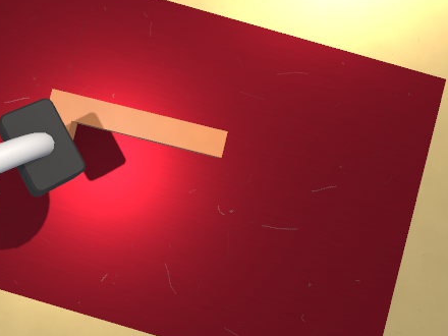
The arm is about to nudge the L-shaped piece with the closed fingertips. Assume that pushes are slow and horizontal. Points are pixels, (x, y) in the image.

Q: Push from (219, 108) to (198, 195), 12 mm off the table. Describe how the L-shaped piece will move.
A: It slides, and turns clockwise by about 30° (seen from above).

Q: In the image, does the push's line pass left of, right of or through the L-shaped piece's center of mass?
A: Right of it

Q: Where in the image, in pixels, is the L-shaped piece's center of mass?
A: (115, 130)

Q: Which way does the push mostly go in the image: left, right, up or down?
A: down
